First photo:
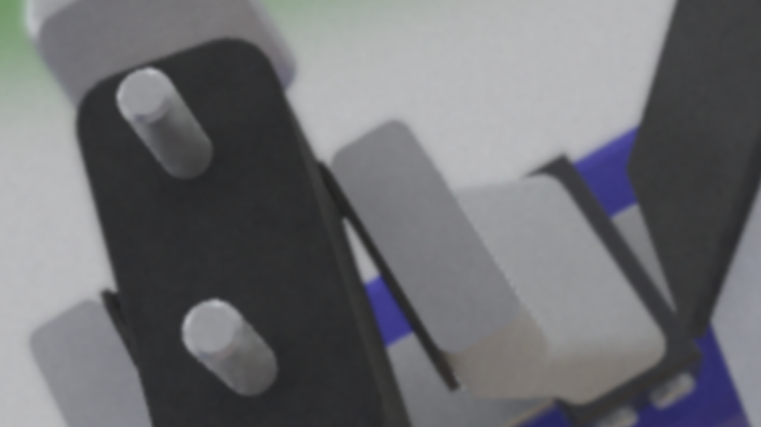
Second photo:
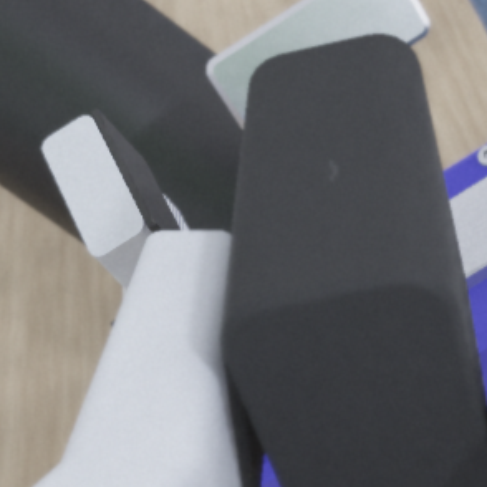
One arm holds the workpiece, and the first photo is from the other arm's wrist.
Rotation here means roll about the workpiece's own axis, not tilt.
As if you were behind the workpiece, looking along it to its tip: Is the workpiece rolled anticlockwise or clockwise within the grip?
anticlockwise
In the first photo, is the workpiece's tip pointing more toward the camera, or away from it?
toward
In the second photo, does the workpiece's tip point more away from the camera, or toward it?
away
